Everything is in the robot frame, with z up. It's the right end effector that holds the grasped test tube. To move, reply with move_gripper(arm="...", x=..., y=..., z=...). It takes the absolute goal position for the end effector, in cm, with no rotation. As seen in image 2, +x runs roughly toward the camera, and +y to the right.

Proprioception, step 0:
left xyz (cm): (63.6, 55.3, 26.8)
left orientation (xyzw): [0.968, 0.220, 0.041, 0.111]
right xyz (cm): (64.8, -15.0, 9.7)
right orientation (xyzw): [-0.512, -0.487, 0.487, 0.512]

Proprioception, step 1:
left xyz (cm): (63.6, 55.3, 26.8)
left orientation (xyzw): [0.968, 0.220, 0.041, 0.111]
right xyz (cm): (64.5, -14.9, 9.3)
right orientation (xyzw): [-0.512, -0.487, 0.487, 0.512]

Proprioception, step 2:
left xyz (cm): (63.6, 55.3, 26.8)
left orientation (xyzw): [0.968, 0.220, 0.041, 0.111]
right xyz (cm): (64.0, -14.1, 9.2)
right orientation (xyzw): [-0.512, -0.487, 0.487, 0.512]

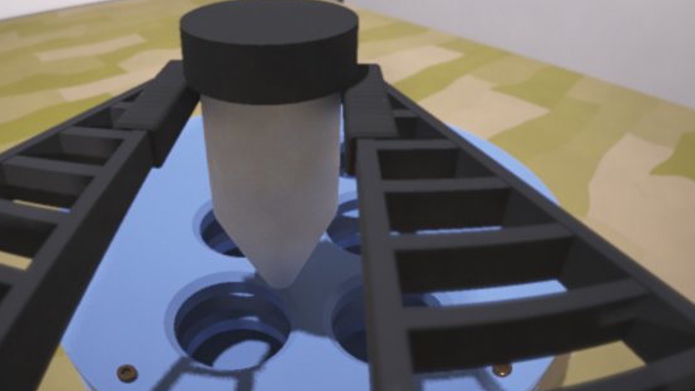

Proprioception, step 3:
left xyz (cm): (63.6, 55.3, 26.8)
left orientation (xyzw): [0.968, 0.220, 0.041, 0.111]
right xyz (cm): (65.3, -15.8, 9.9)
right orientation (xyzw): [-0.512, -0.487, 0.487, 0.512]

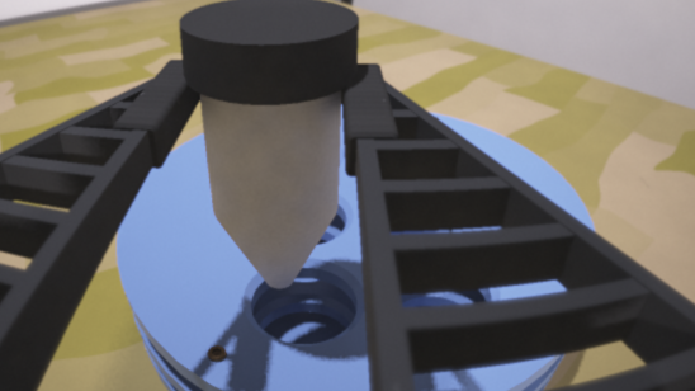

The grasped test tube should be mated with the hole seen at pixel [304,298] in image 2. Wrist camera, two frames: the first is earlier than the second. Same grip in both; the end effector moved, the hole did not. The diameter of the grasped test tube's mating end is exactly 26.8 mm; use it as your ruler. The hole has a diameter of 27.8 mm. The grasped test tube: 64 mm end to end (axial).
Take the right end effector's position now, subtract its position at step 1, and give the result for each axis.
(0.8, -0.9, 0.6)
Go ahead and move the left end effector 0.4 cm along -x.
move_gripper(arm="left", x=63.2, y=55.3, z=26.8)
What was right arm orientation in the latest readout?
[-0.512, -0.487, 0.487, 0.512]
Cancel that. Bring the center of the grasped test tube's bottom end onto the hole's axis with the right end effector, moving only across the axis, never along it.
move_gripper(arm="right", x=64.9, y=-15.2, z=9.9)
